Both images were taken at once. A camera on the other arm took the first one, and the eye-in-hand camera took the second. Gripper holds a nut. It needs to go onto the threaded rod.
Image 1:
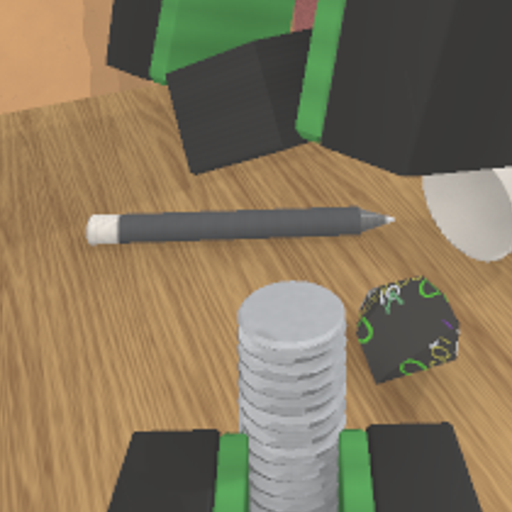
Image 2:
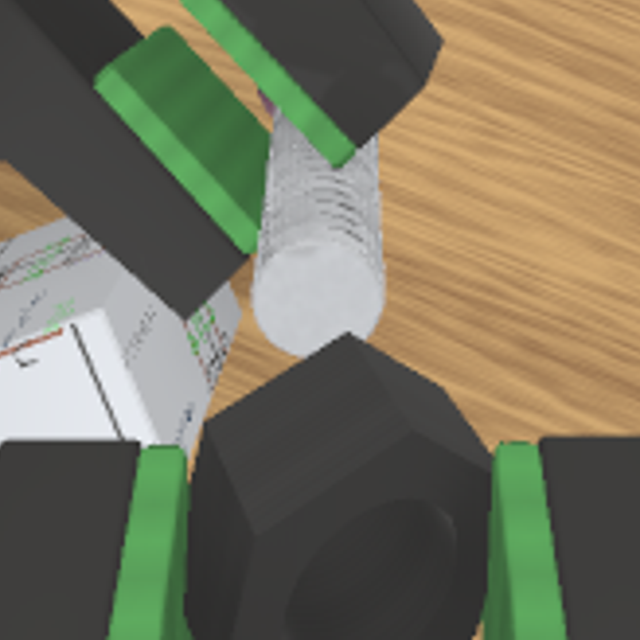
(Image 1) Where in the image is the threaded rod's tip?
(291, 309)

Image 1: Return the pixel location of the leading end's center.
(290, 145)

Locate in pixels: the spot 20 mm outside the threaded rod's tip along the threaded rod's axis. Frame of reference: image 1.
(289, 37)

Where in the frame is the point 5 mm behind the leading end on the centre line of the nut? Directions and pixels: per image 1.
(270, 75)

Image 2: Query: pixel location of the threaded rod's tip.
(317, 302)

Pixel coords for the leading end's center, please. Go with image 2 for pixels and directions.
(310, 470)

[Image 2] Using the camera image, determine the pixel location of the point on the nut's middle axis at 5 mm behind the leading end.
(355, 555)

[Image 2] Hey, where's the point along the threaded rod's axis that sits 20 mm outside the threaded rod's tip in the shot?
(303, 618)

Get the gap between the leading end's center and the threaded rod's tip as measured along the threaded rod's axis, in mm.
12.4 mm

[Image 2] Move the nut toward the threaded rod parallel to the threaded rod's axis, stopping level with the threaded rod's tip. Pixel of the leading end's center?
(317, 301)

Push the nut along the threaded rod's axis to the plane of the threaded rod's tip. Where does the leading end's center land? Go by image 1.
(291, 309)

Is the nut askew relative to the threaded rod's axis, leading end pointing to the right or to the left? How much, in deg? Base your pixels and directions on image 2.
Left, 26°

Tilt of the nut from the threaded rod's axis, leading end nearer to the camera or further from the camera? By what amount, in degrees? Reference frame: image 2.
Nearer, 1°

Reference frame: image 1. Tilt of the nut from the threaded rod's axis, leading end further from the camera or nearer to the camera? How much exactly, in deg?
Nearer, 21°

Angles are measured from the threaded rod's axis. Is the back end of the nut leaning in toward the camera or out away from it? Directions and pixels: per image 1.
away
